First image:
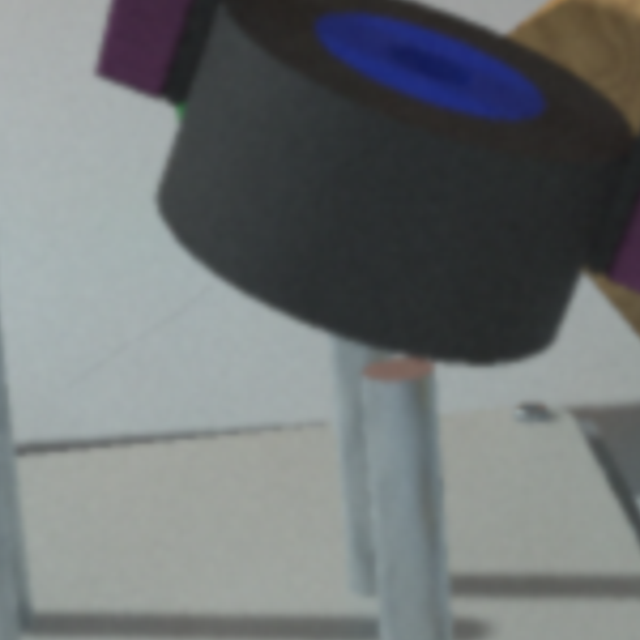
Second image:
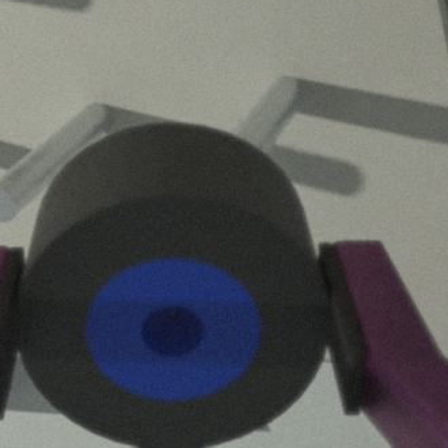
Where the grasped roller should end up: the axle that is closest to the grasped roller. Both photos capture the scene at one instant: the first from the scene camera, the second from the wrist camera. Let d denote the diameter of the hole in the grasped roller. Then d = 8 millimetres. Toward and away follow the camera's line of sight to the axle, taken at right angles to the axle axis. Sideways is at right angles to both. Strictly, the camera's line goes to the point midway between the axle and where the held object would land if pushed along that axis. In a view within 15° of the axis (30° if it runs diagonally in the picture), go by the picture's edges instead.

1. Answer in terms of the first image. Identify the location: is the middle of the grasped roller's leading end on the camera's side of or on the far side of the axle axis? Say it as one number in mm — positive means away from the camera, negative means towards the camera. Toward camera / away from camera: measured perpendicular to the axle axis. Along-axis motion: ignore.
-3.2
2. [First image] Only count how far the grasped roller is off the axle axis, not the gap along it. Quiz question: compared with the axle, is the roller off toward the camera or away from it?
Toward it
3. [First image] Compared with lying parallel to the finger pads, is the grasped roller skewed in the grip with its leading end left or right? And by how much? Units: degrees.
0°
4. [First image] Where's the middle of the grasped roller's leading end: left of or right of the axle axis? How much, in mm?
left, 3.3 mm
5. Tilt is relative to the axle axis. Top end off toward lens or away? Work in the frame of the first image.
toward
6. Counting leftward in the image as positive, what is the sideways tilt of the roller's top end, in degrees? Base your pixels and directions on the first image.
-23°
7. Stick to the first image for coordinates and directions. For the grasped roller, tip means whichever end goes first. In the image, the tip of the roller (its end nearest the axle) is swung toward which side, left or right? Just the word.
left
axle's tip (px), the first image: x=398, y=369
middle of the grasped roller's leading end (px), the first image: x=356, y=267
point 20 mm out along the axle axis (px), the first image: x=384, y=164
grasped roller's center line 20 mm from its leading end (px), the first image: x=428, y=69
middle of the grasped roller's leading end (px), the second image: x=171, y=242
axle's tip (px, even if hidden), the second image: x=215, y=187
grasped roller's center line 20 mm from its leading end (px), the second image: x=172, y=329
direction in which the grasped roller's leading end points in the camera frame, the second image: [0.00, -0.42, 0.91]
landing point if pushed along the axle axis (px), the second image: x=199, y=205
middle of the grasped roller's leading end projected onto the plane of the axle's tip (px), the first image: x=364, y=382
